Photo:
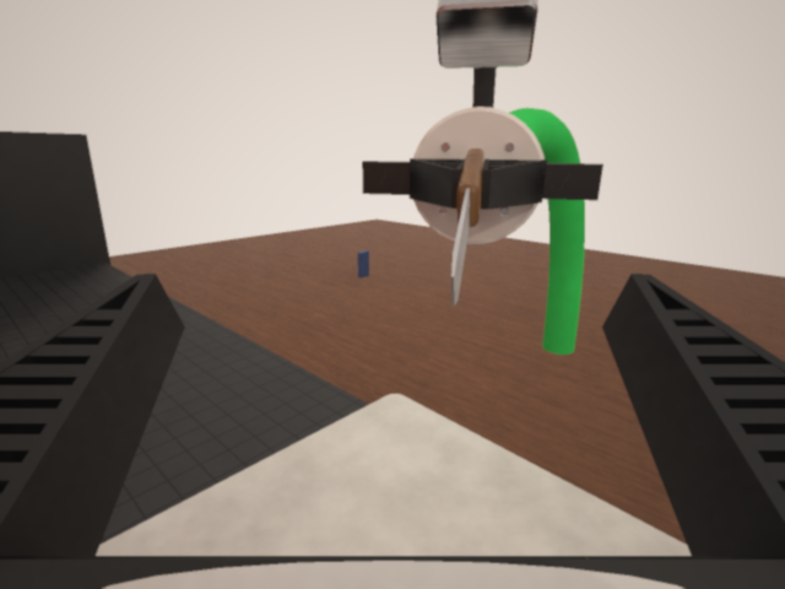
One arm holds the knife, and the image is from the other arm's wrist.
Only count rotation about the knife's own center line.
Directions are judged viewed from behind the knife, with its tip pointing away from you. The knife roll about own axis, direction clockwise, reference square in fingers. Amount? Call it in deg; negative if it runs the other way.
2
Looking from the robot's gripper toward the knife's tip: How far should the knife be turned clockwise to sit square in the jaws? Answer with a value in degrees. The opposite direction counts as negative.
-2
